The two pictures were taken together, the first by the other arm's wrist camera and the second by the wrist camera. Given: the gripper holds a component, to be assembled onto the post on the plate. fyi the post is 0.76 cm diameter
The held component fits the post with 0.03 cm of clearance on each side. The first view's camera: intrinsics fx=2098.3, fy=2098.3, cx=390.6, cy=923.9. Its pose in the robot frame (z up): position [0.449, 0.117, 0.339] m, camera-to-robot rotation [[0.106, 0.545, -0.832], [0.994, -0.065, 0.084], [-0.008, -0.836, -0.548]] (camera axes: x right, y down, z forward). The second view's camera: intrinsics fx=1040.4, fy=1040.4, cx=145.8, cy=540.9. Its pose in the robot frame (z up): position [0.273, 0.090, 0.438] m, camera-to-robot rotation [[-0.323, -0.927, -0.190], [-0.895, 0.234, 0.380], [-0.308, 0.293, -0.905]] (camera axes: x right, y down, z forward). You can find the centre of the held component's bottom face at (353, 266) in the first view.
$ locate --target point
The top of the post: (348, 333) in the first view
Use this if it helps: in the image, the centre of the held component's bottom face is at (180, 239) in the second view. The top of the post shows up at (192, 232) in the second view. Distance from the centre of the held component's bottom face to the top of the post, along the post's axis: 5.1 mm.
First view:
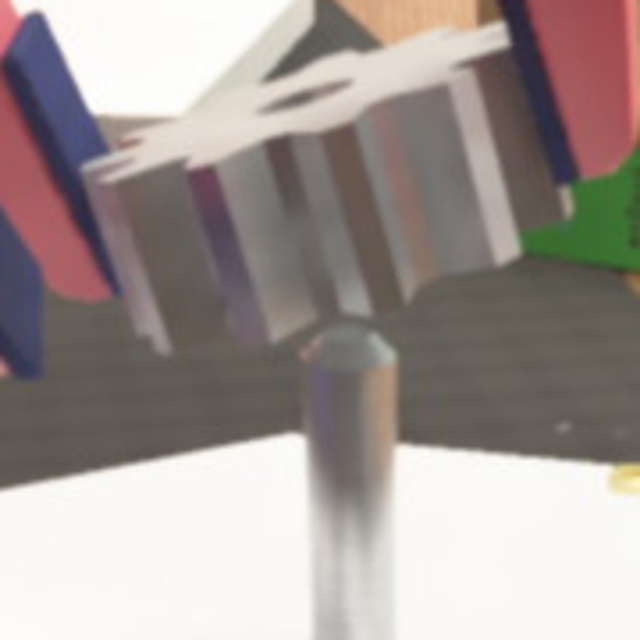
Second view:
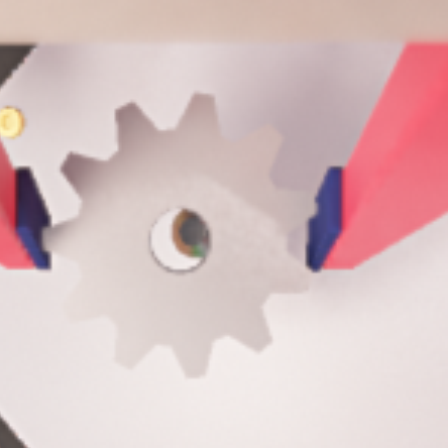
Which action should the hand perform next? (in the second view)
Tilt the component's back end 16.2° away from the camera, pivoting on its leading end. Move the component 0.8 mm up in the image. Then slide it straight on.
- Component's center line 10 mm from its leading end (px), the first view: (315, 137)
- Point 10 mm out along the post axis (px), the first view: (345, 204)
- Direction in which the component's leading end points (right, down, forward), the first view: [0.28, 0.83, 0.48]
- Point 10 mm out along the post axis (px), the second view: (172, 233)
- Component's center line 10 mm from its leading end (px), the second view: (180, 240)
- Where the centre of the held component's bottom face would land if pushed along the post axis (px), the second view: (190, 238)
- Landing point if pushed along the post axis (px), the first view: (354, 330)
